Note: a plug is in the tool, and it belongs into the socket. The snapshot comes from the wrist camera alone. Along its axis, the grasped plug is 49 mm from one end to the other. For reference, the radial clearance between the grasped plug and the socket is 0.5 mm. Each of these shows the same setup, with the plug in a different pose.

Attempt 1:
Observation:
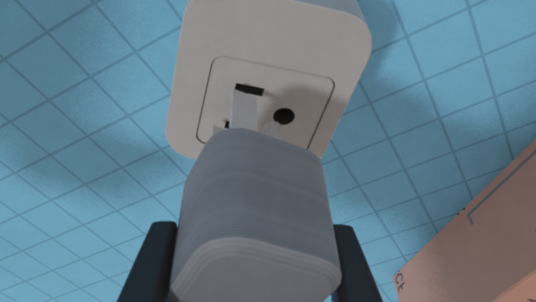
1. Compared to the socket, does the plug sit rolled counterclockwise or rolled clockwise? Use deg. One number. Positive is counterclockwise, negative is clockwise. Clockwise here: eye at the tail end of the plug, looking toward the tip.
-12

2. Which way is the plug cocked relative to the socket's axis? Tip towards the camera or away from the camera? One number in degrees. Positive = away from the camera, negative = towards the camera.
0
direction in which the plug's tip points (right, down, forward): [0.00, -0.64, 0.77]

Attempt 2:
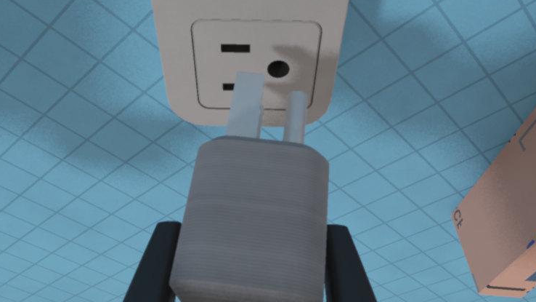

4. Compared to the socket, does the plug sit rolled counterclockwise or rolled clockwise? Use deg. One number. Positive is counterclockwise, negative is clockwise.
0

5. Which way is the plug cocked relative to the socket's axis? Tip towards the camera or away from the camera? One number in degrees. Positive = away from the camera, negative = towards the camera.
-14
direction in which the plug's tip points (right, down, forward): [0.13, -0.85, 0.52]

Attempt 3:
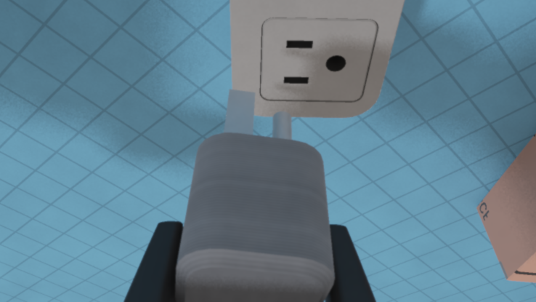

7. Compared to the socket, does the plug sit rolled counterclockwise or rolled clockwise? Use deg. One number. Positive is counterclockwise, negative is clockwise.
-7

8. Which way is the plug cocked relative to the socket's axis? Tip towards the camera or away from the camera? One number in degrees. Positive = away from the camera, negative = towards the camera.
0
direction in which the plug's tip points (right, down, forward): [0.04, -0.68, 0.73]

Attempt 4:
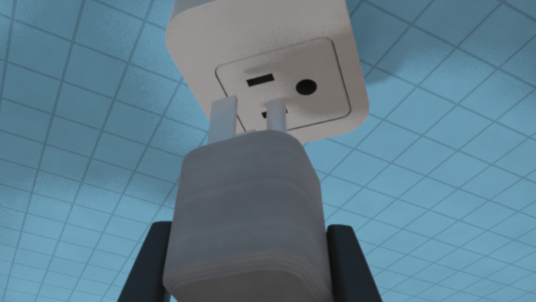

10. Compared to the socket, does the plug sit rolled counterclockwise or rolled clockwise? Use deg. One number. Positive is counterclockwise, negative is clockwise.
3

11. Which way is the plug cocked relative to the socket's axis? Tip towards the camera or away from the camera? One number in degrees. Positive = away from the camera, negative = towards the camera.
0
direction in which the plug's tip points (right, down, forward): [0.02, -0.70, 0.71]

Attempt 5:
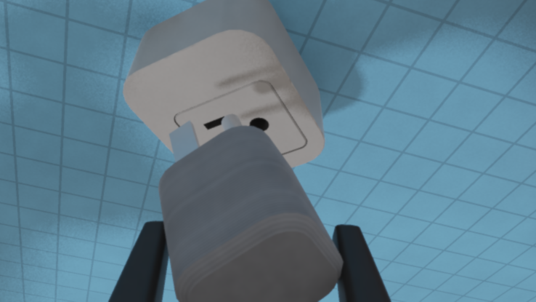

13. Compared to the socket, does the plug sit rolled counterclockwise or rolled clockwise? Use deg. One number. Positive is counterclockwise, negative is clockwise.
0

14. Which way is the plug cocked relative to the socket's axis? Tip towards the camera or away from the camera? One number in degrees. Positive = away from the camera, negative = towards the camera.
12
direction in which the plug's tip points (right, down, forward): [-0.27, -0.52, 0.81]

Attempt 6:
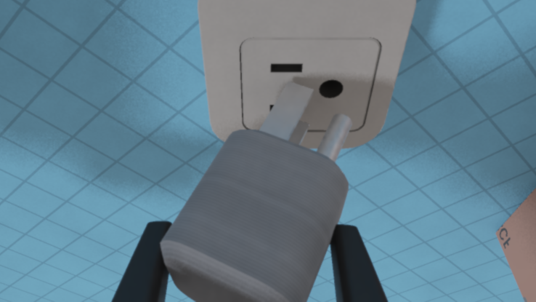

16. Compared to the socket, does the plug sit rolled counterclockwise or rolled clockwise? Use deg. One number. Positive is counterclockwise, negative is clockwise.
-1

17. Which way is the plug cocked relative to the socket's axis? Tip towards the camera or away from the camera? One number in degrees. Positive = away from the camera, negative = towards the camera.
-3
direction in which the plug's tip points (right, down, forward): [0.44, -0.71, 0.56]

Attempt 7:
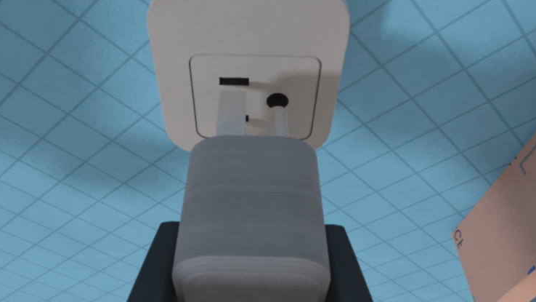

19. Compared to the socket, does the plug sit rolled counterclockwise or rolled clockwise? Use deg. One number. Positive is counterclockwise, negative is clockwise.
0

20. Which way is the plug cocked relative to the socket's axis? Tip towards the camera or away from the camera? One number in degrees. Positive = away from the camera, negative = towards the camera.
0
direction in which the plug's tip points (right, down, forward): [0.02, -0.70, 0.71]

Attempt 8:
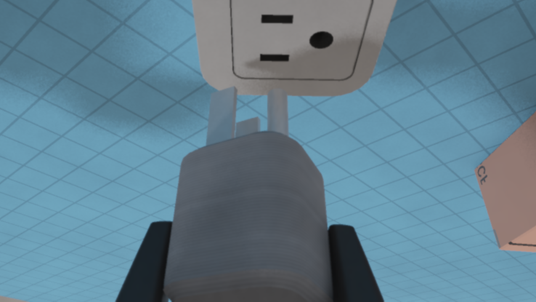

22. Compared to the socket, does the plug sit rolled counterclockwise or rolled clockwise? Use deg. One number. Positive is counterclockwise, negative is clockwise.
27

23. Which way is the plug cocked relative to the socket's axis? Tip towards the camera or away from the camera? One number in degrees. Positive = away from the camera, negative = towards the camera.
2
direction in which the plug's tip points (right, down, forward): [0.02, -0.79, 0.61]
